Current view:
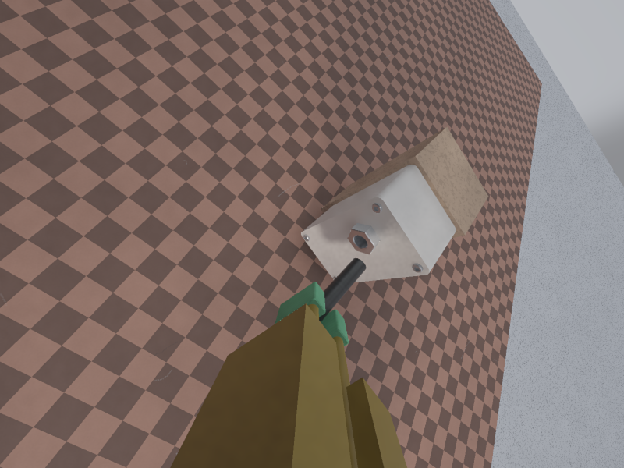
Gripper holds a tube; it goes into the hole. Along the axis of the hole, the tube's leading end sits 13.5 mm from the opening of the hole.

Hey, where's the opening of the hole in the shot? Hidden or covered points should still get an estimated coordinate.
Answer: (360, 242)

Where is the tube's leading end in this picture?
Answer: (359, 264)

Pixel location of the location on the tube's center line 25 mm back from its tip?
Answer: (330, 296)

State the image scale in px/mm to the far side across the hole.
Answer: 1.1

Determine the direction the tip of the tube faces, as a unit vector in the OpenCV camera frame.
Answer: [0.64, -0.56, 0.53]

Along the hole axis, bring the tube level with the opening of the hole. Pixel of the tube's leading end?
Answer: (372, 249)

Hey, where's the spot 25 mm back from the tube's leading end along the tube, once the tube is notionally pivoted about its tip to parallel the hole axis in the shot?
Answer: (330, 296)

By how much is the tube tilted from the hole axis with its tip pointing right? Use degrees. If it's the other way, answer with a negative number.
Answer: 0

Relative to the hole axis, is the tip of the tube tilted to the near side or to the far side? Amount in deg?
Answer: 0 degrees

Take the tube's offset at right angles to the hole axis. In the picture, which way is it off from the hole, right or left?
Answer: right

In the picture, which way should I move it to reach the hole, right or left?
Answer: left
